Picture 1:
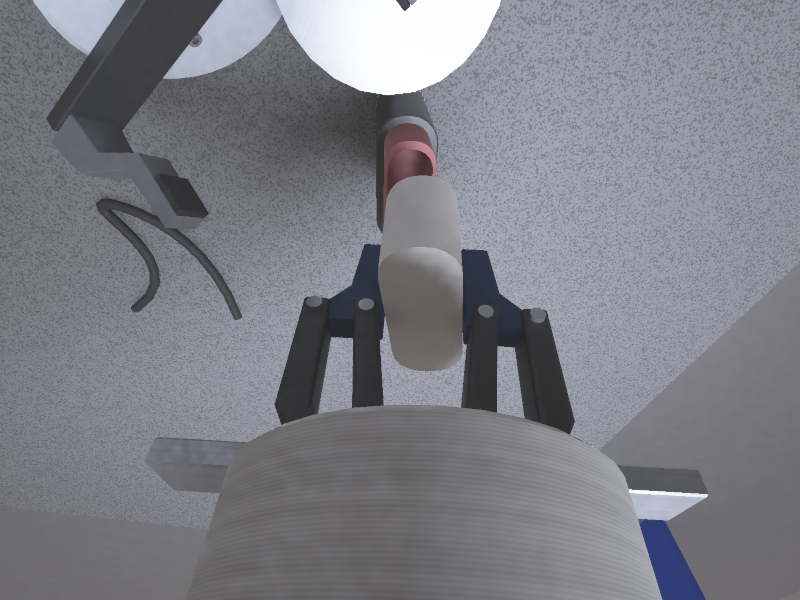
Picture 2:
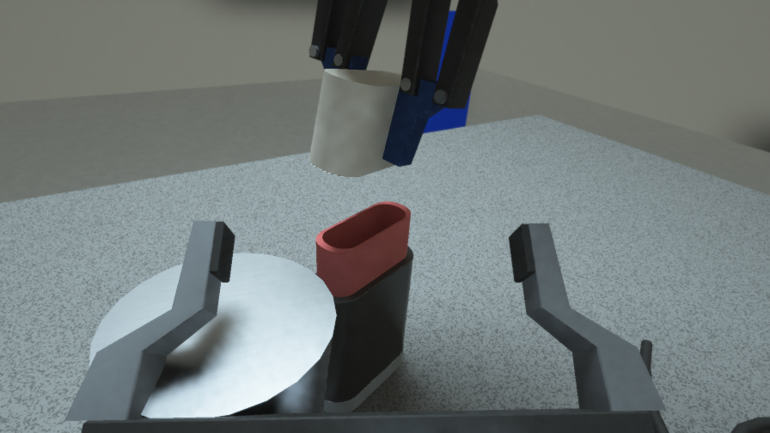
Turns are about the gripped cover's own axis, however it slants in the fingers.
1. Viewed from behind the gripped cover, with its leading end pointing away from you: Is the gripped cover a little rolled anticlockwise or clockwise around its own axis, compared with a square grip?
Anticlockwise
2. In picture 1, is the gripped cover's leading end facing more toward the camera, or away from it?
Away
